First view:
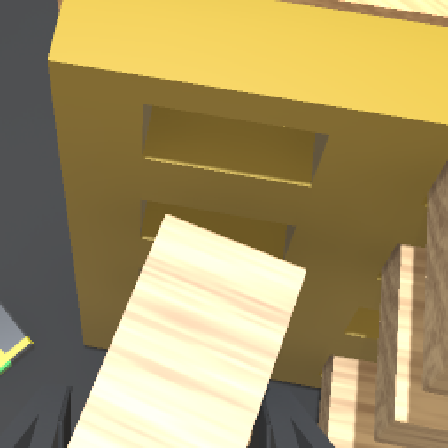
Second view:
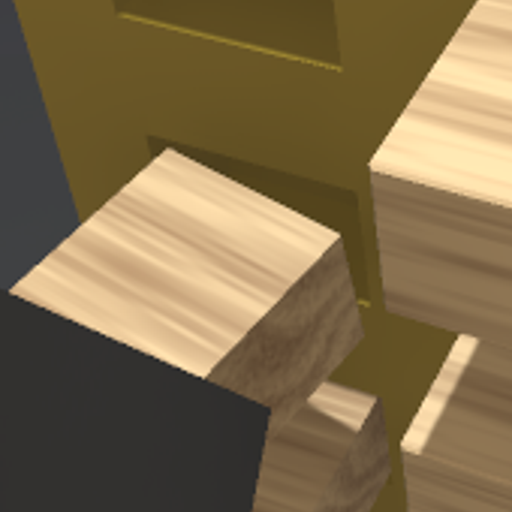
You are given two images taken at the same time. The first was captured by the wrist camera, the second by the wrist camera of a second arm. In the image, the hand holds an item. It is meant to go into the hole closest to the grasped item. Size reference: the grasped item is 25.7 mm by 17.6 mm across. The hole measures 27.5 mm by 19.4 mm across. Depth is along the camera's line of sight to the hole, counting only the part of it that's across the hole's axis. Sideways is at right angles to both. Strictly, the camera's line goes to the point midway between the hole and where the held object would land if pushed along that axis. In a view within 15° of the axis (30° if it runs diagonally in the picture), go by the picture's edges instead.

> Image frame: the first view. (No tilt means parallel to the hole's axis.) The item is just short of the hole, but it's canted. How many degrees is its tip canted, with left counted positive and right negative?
-13°
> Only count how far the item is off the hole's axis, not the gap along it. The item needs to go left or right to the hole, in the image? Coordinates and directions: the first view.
Left
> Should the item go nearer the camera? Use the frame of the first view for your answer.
No
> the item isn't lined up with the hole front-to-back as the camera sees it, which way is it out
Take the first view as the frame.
forward, toward the camera
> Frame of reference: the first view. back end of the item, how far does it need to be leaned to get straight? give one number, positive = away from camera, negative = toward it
-4°
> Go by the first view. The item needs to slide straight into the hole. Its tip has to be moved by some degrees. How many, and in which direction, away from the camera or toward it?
4 degrees, away from the camera.
